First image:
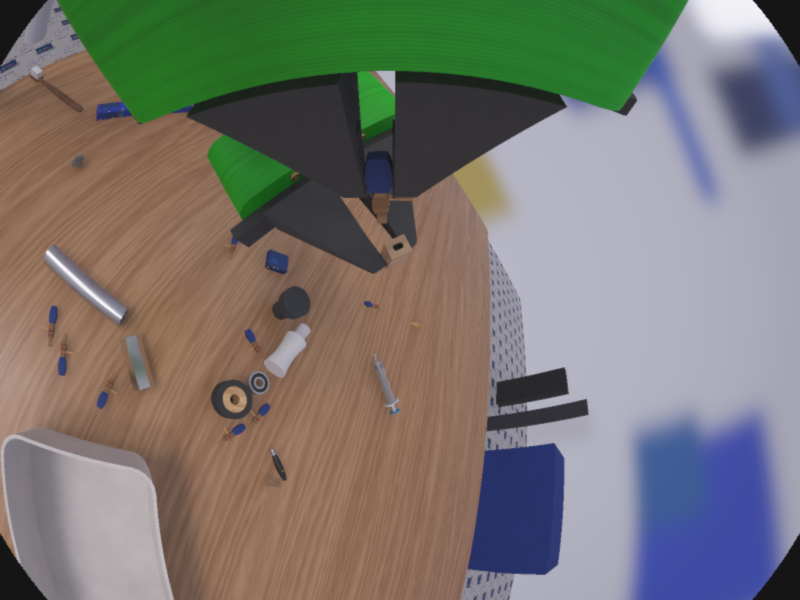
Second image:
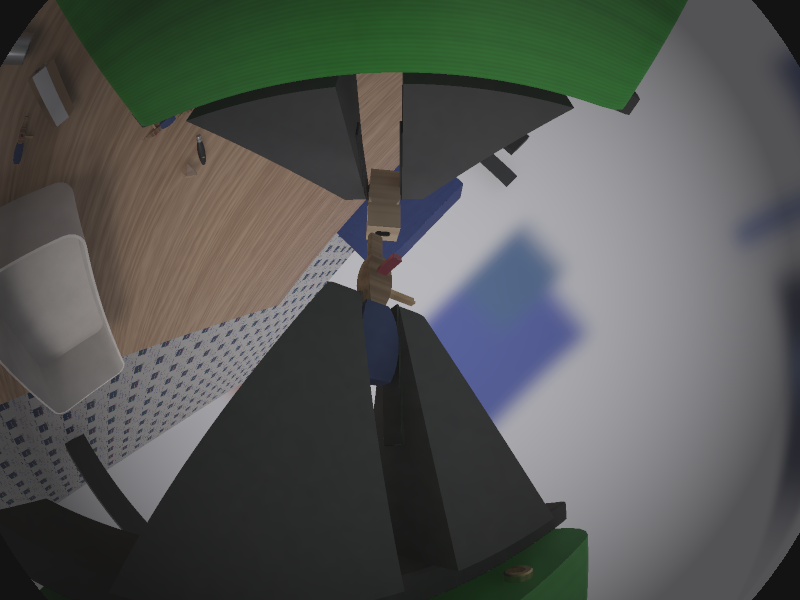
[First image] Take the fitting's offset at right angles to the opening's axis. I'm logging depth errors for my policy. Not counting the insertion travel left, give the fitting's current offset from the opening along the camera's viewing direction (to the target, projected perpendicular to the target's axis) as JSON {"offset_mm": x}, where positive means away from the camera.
{"offset_mm": 5.0}

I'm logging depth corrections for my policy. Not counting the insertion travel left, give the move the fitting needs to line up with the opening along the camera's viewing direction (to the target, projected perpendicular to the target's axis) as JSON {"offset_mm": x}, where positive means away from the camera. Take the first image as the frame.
{"offset_mm": -5.0}

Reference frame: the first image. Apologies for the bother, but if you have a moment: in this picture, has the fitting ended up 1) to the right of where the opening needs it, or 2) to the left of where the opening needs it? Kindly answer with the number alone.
2

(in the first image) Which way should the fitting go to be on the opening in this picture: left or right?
right

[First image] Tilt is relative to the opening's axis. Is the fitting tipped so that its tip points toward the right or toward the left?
Its tip points toward the right.

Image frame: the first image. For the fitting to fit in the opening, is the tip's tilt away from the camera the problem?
No

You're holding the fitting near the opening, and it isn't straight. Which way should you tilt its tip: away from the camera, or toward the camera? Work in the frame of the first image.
away

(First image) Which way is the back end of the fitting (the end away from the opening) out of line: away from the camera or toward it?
Away from the camera

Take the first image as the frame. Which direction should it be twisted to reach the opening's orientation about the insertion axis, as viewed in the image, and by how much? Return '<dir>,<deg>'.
counterclockwise,28

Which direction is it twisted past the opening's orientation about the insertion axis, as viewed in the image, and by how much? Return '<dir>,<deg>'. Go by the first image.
clockwise,28
